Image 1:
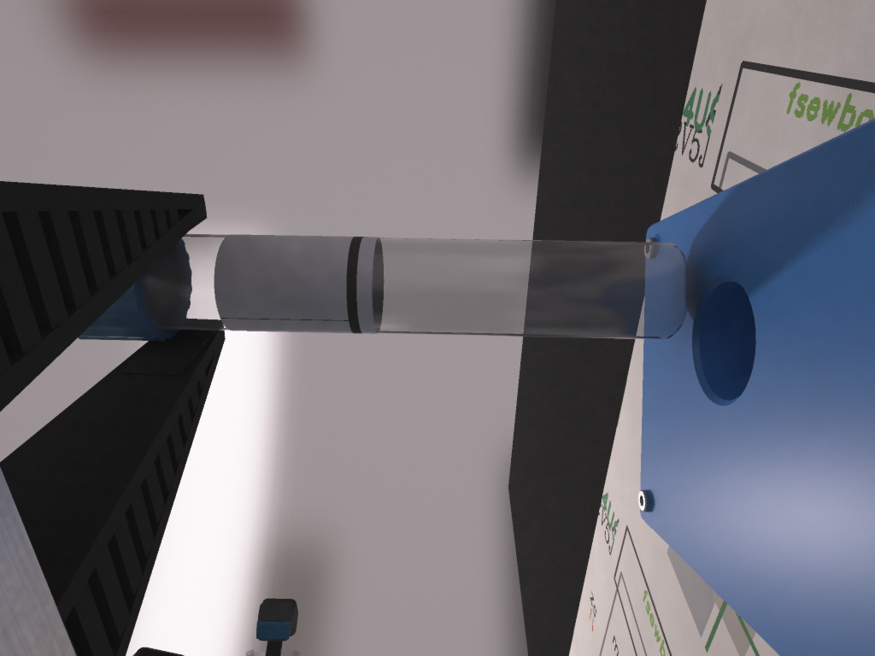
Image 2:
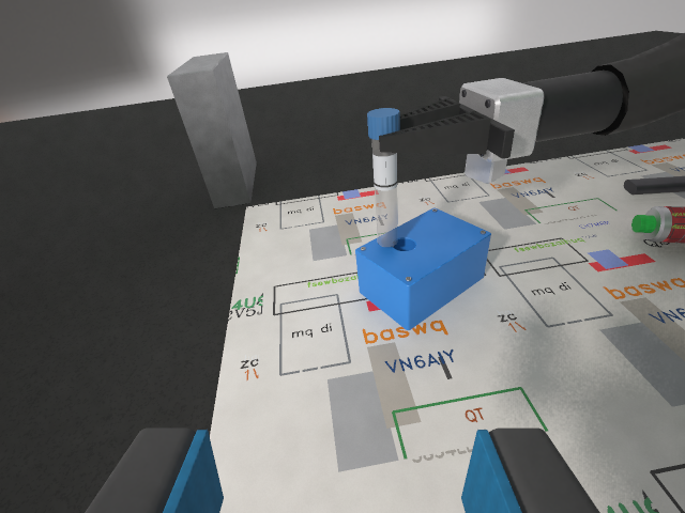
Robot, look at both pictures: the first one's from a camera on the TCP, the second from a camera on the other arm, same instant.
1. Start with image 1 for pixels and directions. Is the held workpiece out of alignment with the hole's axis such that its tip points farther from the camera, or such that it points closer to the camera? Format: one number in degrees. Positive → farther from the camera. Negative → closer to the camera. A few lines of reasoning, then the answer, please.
If it were straight, the held workpiece would be seen about 68° from end-on
It's seen about 68° from end-on
Its back end leans 68 - 68 = 0°
So: 0
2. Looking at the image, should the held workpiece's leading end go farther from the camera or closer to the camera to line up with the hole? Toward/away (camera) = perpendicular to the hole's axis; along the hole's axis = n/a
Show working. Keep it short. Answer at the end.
Image 1: tip at (671, 291), hole at (720, 340)
Image 2: tip at (387, 242), hole at (404, 244)
Let g be the gap along the axis, d the offset away from image 1's camera, and s the offset downward in image 1
s ≈ -8.0 mm
In image 1 it looks 7.8 mm out along the axis: 0.9 g + 0.43 d + 0.02 s = 7.8
In image 2 it looks 1.8 mm out along the axis: 0.81 g - 0.4 d - 0.42 s = 1.8
Solving: g = 3.5 mm, d = 11.1 mm
So: closer
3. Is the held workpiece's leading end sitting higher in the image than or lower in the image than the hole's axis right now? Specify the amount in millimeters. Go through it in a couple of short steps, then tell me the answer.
Tip at (671, 291), hole at (720, 340)
Gap along the axis ≈ 3.4 mm
Pushed straight in, it lands at (691, 291)
Its miss has a component of 47.9 px up in the image
Scale that way ≈ 5.99 px/mm
Offset = 47.9 / 5.99 = 8.0 mm
So: 8.0 mm higher
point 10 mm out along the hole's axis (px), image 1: (656, 339)
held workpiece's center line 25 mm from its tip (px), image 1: (529, 288)
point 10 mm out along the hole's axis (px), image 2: (404, 234)
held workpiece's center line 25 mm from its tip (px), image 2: (386, 216)
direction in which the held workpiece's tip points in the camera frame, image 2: [0.10, 0.79, 0.60]
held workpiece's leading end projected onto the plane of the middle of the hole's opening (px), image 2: (387, 245)
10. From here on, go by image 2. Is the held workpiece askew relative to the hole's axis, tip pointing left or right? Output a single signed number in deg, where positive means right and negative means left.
0
